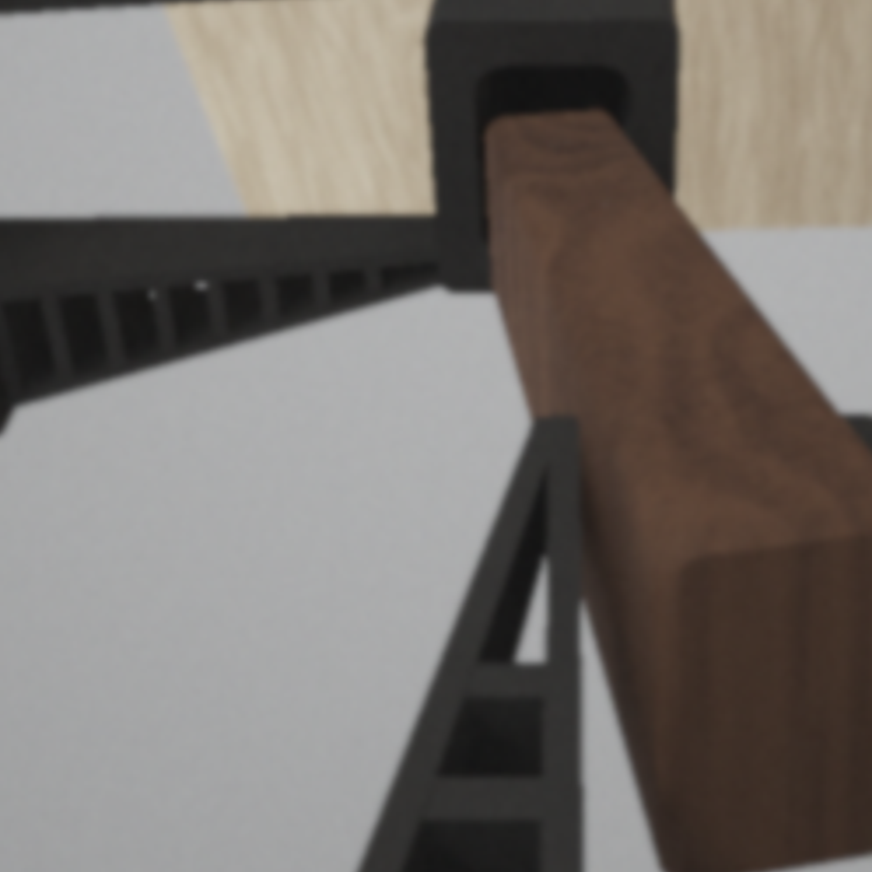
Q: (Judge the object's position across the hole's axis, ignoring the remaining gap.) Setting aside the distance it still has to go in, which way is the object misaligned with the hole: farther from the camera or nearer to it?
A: Farther
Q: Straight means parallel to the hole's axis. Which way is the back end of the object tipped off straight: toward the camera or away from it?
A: The back end is tipped toward the camera.
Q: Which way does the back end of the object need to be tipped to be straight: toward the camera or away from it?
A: The back end needs to be tipped away from the camera.
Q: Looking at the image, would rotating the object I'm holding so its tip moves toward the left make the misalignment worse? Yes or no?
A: Yes
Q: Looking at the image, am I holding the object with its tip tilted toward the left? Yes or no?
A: Yes
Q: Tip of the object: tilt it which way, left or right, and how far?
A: 9.7° to the right
